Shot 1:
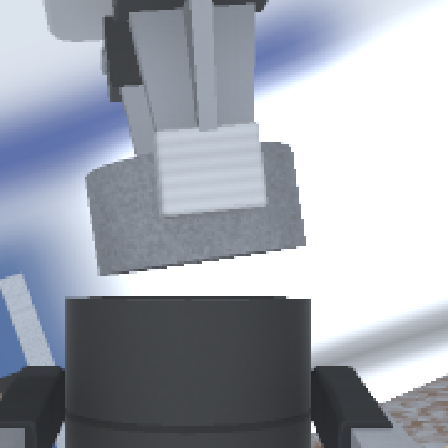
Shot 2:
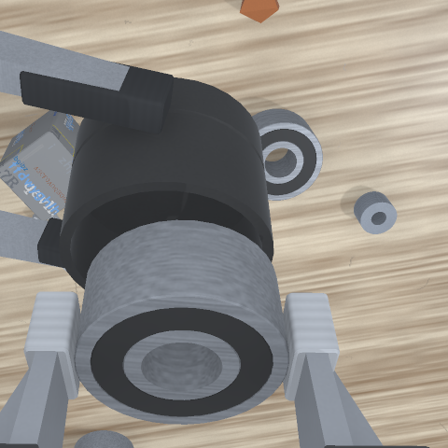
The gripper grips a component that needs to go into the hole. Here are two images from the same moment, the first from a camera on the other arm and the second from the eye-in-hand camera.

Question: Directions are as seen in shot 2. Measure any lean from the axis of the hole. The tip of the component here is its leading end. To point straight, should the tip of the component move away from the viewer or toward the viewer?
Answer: toward
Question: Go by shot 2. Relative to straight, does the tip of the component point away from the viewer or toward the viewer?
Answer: away
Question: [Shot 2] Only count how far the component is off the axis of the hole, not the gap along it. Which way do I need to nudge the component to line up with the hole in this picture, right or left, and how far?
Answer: Left, 4 mm
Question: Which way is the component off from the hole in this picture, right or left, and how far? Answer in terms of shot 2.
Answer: Right, 4 mm
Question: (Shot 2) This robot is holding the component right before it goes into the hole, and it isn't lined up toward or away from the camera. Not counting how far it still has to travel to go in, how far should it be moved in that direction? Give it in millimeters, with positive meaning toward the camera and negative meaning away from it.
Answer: +3 mm
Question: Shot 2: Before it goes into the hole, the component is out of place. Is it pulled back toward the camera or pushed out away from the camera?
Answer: Pushed out
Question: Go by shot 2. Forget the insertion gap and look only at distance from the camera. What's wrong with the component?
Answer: Too far from the camera.
